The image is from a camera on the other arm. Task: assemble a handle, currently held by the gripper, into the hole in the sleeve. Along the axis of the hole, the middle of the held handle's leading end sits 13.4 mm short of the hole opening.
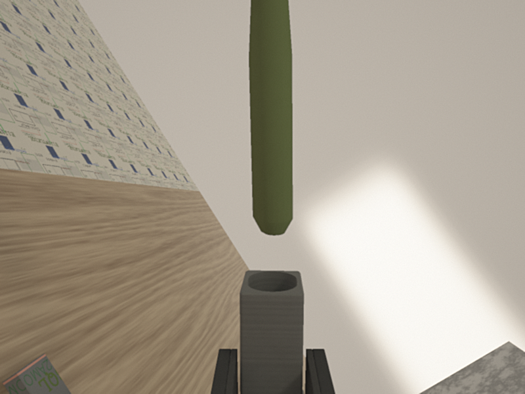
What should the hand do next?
Tilt the handle's rear end 5° to the far side, pivoting on its leading end. Turn it 29° clockwise, as seen from its rear end. Then slide it straight in.
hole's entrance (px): (272, 280)
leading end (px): (272, 231)
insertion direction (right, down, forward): [0.00, 0.99, 0.12]
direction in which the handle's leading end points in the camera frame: [0.02, 0.98, 0.21]
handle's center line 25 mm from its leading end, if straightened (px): (273, 136)
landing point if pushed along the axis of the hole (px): (272, 280)
